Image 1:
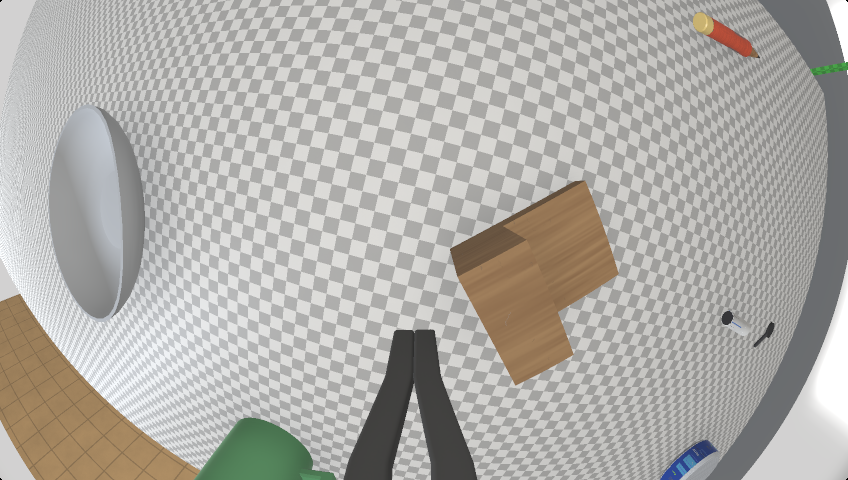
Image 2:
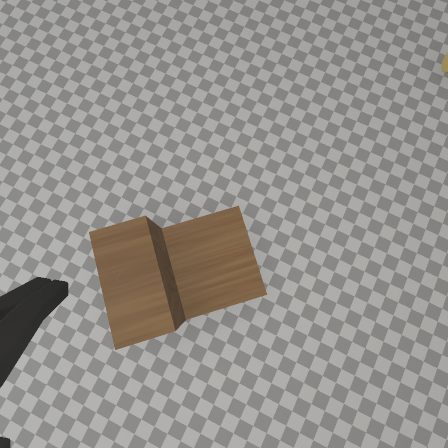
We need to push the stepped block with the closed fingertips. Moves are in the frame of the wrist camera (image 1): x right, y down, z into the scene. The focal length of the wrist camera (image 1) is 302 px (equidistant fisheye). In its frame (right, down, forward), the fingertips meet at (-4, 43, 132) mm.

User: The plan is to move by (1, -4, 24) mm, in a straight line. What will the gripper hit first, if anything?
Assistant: Nothing

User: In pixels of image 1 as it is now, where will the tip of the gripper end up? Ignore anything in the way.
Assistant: (417, 314)

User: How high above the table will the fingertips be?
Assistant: 15 mm
